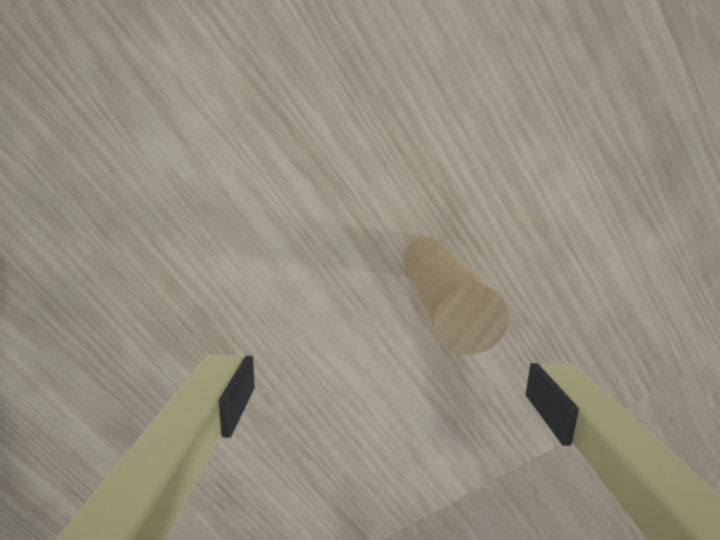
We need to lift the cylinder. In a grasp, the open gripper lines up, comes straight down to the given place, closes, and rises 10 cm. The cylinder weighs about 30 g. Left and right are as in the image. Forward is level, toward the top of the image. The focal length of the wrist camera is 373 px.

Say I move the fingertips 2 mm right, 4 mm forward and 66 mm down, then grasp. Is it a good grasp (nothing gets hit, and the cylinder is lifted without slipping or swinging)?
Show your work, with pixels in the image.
Open fingertips: [298, 285] and [467, 289]
Their height above the table: 58 mm
Way in: a finger hits the cylinder at [508, 315].
Answer: No

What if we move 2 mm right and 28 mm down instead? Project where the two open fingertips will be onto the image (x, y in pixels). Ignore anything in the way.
[281, 329] and [496, 334]

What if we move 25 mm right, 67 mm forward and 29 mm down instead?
[346, 119] and [593, 127]

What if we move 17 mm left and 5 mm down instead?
[198, 362] and [458, 368]
